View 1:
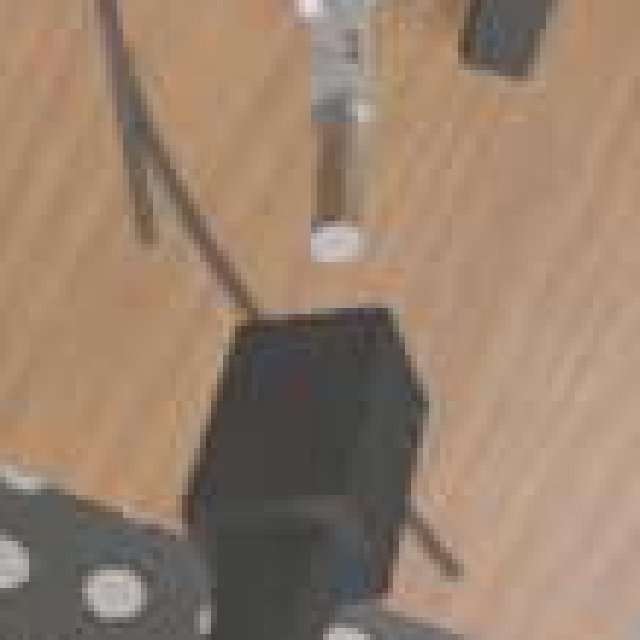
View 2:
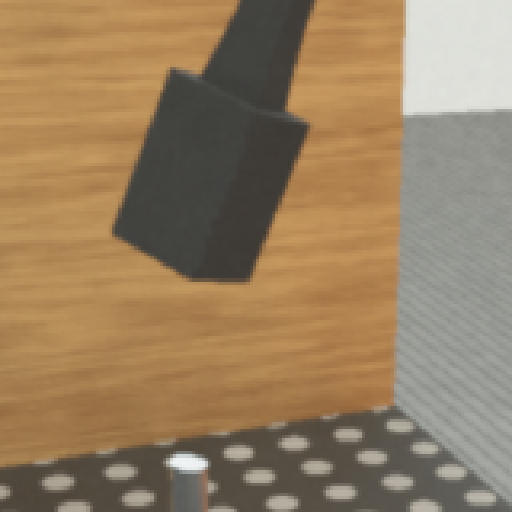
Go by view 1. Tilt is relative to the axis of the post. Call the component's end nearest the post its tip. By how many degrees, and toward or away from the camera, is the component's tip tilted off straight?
20 degrees, toward the camera.
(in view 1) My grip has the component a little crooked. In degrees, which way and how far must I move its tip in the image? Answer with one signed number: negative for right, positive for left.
9°
